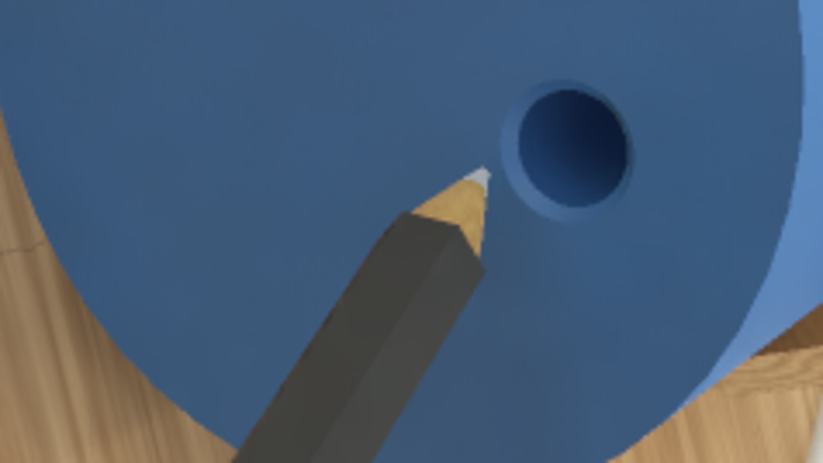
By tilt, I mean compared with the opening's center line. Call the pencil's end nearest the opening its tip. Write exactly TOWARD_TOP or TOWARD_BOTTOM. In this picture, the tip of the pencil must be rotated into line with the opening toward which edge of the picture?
TOWARD_BOTTOM
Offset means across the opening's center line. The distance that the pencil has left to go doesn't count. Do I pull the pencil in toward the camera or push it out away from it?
Pull it in toward the camera, 8.5 mm.
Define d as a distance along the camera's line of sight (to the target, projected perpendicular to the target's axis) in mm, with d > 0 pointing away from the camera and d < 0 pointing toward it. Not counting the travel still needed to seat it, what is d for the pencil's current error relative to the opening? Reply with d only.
8.5
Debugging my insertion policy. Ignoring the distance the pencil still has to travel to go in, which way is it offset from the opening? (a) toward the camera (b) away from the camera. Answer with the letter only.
b
